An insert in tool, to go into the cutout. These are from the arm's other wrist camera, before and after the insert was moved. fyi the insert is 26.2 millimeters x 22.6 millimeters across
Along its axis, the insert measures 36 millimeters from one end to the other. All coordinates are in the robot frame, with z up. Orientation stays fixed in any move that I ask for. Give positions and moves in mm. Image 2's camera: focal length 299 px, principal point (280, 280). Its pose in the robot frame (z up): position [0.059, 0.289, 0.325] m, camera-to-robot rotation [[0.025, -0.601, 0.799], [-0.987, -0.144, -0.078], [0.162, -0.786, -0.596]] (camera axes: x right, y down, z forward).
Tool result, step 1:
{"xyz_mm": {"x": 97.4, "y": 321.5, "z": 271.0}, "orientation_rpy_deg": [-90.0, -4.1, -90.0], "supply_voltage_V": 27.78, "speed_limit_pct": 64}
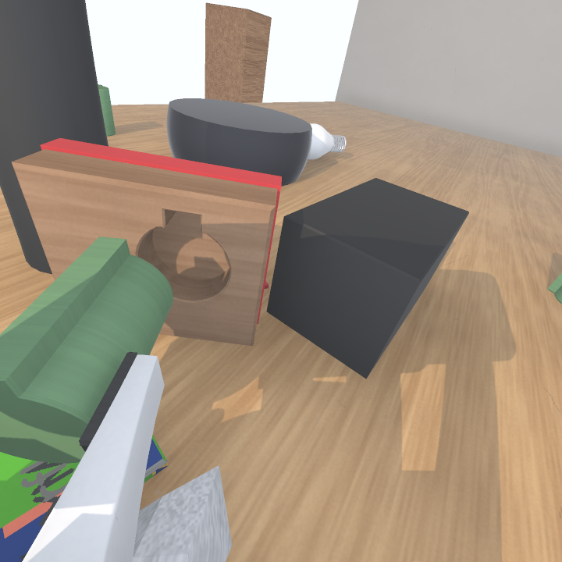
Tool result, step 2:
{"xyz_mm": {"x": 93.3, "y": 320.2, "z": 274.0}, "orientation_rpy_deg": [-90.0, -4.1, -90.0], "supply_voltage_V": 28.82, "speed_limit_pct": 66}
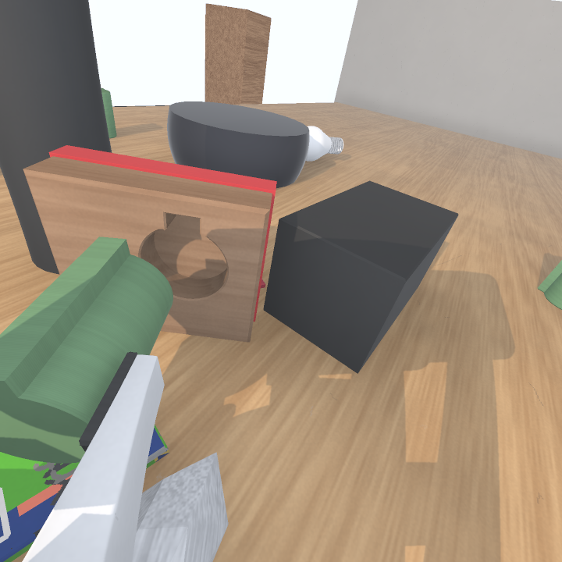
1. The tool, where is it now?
{"x": 93.3, "y": 320.2, "z": 274.0}

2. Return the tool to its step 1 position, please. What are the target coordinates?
{"x": 97.4, "y": 321.5, "z": 271.0}

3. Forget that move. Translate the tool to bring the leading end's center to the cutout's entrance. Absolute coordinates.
{"x": 108.4, "y": 310.5, "z": 272.0}

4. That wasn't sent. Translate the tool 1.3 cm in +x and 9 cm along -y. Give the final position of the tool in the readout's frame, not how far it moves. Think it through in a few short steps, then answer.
Now at {"x": 93.3, "y": 320.2, "z": 274.0}
Move by {"x": 13.0, "y": -90.0, "z": 0.0}
x: 93.3 + 13.0 = 106.3
y: 320.2 - 90.0 = 230.2
z: 274.0 + 0.0 = 274.0
Answer: {"x": 106.3, "y": 230.2, "z": 274.0}
